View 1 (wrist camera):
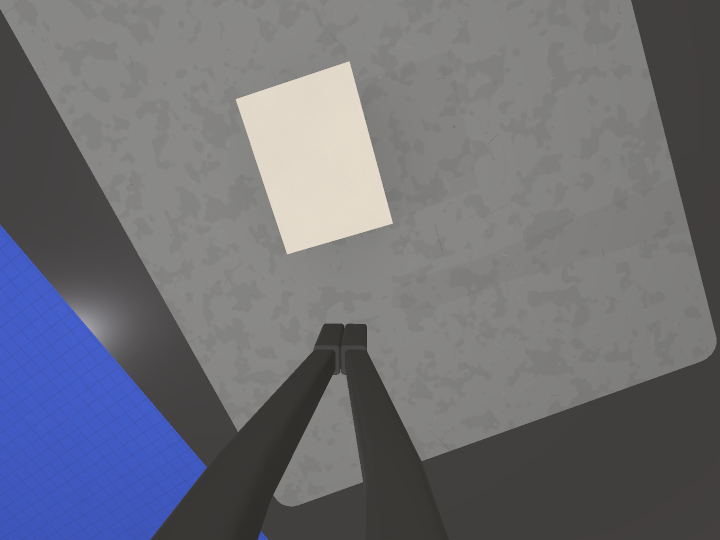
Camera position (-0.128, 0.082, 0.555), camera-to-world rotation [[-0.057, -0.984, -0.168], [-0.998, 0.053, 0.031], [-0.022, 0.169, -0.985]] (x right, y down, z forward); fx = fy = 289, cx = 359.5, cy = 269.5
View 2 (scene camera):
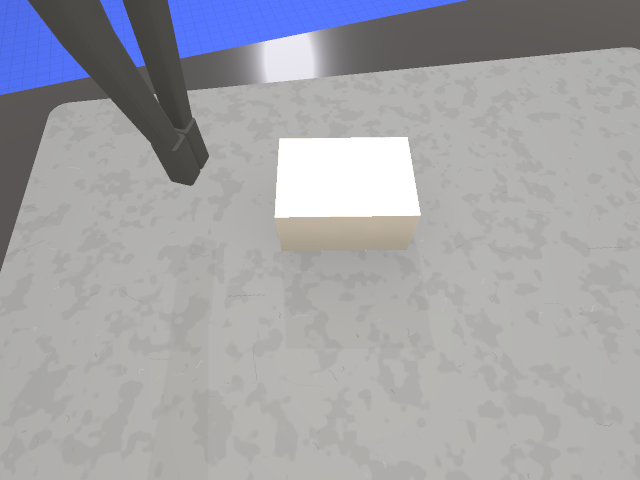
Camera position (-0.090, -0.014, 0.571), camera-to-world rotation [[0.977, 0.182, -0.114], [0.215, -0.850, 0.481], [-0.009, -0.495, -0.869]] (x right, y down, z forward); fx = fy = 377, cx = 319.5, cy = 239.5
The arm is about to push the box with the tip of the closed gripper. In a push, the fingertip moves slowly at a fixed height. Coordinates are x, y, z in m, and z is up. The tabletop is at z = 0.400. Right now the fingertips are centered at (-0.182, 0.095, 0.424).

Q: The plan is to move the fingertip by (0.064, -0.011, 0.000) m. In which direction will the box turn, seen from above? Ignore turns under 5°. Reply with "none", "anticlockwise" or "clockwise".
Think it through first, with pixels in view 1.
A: The push goes from (344, 335) to (359, 197).
In view 1, it goes mostly up.
The center of mass is at (322, 169). Projected to the push's height, it's at (319, 166).
The push's line passes right of the center of mass.
Pushing up, right of the center of mass, turns it counterclockwise.
Answer: anticlockwise
